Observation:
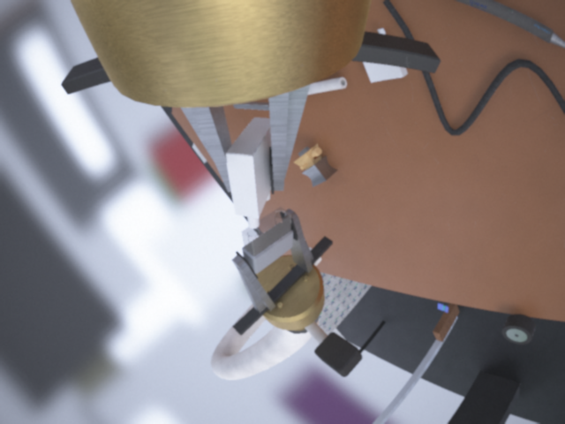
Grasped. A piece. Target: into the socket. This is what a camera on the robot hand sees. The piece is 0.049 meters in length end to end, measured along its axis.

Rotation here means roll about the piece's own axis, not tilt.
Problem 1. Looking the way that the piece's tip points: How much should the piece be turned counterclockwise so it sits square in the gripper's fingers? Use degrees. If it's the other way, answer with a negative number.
14
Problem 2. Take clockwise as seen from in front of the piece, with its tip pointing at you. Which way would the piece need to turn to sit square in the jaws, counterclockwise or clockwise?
clockwise
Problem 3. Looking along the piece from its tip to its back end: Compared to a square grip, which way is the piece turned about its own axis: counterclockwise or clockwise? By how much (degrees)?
counterclockwise, 14 deg
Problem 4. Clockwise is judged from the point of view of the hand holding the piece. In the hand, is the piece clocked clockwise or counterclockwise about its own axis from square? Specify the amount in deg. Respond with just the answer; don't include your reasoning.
clockwise, 14 deg
